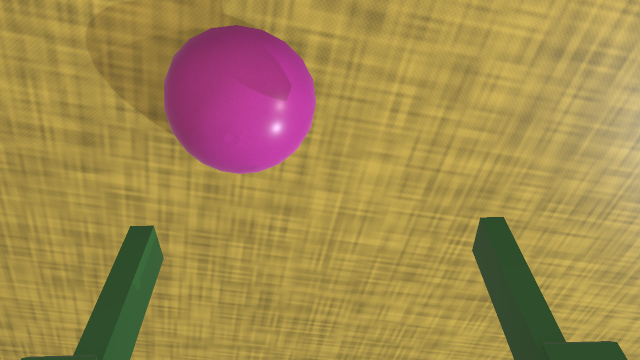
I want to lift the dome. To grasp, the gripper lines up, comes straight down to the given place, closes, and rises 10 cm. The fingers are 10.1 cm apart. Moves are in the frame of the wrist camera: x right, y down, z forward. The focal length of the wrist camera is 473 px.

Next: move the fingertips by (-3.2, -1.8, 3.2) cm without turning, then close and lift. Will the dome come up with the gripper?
No

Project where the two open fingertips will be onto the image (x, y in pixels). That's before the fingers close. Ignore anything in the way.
(105, 181) and (365, 175)
